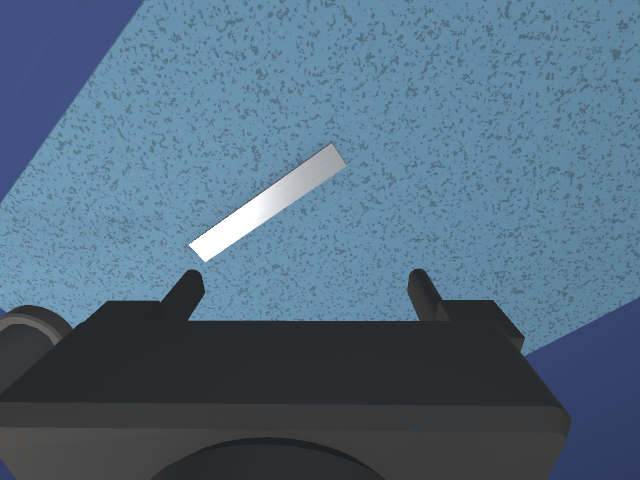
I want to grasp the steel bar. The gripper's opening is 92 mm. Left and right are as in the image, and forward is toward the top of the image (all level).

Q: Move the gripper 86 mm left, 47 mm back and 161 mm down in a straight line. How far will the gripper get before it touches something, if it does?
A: All the way
